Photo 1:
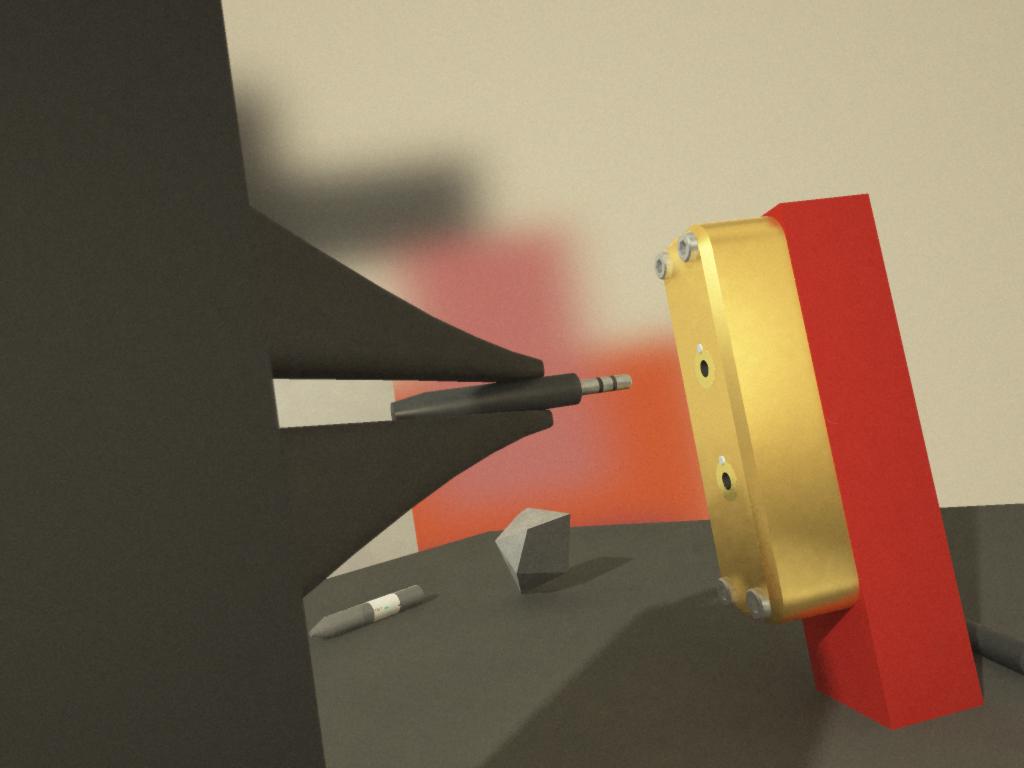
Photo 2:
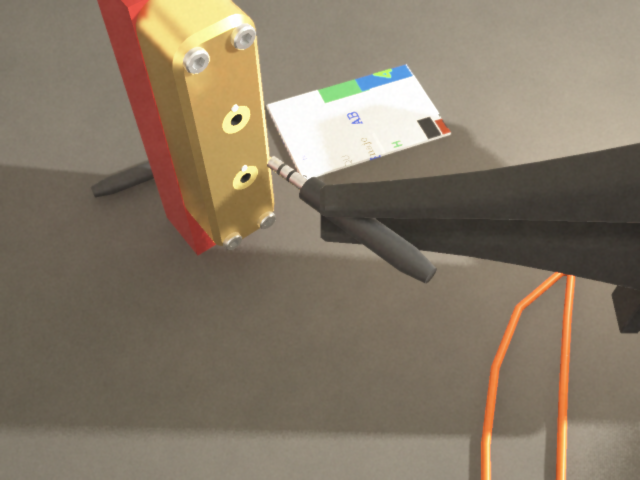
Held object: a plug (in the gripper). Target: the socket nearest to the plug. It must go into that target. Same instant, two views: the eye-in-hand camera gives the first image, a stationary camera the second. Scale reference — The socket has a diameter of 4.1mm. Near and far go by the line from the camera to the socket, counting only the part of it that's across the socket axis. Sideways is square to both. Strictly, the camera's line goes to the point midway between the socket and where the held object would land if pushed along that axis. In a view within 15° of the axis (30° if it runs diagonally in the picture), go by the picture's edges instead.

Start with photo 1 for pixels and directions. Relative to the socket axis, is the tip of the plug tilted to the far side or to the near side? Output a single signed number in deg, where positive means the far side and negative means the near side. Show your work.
If it were straight, the plug would be seen about 70° from end-on
It's seen about 59° from end-on
Its back end leans 70 - 59 = 11° to the near side, so its tip points to the far side
=> 11

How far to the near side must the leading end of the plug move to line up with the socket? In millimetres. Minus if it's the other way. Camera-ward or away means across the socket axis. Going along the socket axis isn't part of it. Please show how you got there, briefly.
Photo 1: tip at (629, 381), socket at (704, 368)
Photo 2: tip at (270, 160), socket at (236, 119)
Let g be the gap along the axis, d the offset away from photo 1's camera, and s the offset downward in photo 1
s ≈ 0.1 mm
In photo 1 it looks 16.8 mm out along the axis: 0.89 g + 0.45 d = 16.8
In photo 2 it looks -1.1 mm across the axis (right is positive): -0.88 d - 0.47 s = -1.1
Solving: g = 18.3 mm, d = 1.2 mm
=> 1.2
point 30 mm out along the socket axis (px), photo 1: (581, 387)
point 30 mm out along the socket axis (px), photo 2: (299, 185)
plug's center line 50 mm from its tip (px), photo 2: (415, 265)
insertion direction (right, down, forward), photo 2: [-0.61, -0.65, 0.45]
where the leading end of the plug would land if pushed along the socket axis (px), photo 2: (232, 121)
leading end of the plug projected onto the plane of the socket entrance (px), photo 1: (702, 369)

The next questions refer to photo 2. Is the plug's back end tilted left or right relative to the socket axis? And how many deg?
right, 9°

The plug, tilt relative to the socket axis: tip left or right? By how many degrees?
left, 9°
